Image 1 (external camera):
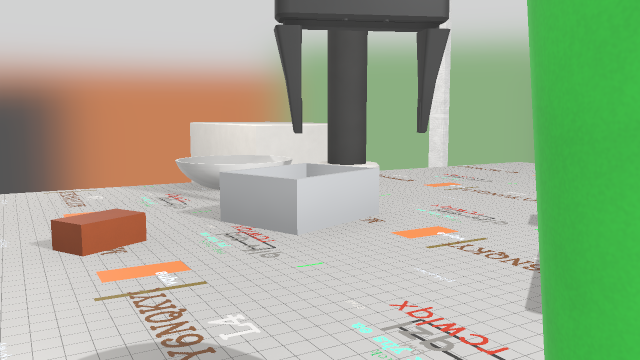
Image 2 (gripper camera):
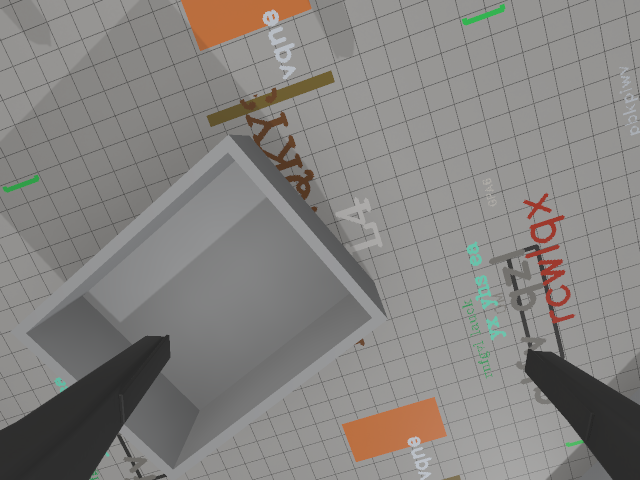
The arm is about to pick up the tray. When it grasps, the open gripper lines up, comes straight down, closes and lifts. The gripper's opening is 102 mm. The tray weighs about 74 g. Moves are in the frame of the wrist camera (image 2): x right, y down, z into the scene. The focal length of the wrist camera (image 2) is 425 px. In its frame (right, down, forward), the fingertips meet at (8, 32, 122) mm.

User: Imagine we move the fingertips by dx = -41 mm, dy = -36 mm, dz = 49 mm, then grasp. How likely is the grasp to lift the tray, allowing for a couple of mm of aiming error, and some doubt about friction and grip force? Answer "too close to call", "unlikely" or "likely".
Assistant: unlikely

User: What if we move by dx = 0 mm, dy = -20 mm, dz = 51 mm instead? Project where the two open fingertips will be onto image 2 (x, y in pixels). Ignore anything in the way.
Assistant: (214, 265) and (465, 275)

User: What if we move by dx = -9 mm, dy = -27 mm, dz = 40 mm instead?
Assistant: (182, 248) and (450, 259)

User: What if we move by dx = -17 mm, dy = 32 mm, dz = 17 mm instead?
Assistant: (135, 431) and (447, 443)

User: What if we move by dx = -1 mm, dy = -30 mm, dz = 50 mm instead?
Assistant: (210, 242) and (462, 252)

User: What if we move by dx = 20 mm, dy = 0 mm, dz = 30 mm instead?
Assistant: (255, 325) and (541, 336)

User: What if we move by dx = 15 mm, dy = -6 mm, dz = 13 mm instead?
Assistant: (232, 315) and (553, 328)

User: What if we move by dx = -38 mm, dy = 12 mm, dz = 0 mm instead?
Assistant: (37, 388) and (394, 402)
